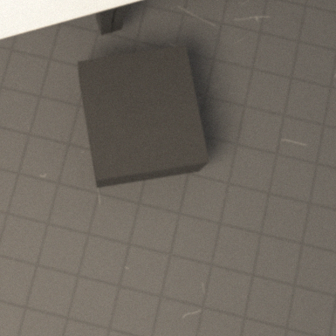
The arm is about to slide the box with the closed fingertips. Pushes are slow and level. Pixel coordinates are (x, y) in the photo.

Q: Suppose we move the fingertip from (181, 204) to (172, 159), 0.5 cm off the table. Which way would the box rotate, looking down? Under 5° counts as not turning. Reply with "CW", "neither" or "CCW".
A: CCW
